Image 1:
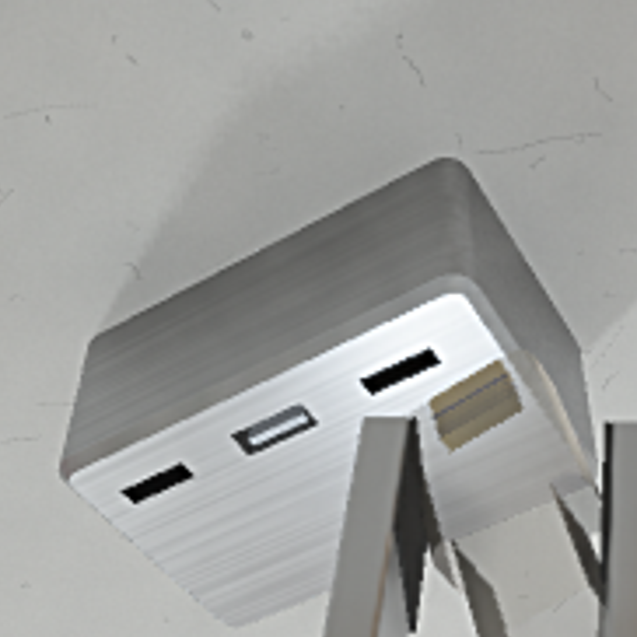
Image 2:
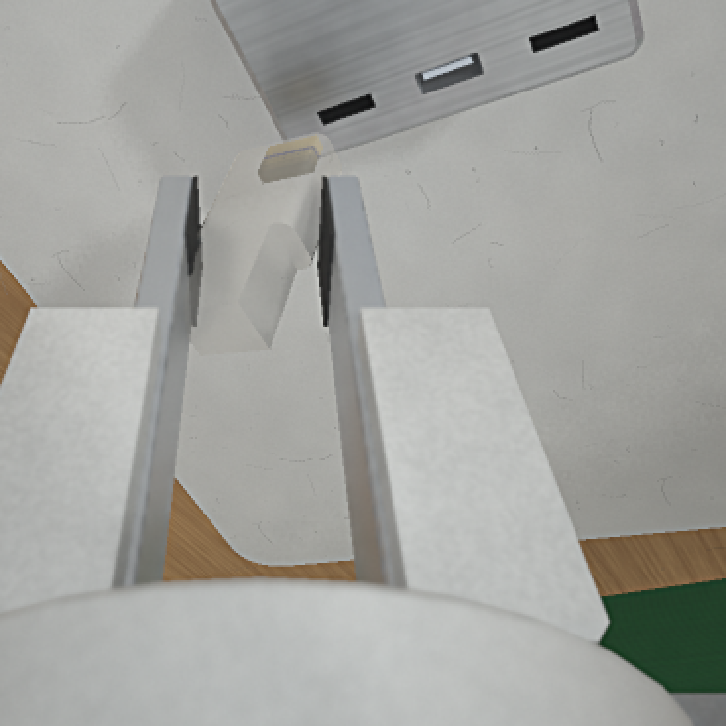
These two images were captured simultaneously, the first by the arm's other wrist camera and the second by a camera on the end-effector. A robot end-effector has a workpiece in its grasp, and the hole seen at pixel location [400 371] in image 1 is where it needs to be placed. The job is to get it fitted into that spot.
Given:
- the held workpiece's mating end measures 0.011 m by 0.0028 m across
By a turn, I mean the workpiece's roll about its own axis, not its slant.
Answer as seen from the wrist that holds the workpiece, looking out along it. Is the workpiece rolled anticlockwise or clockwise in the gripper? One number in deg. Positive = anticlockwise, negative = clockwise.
27.4
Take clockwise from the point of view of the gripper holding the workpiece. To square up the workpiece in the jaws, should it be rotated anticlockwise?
No
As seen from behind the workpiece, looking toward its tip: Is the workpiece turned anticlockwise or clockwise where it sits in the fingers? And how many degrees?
27.4 degrees anticlockwise
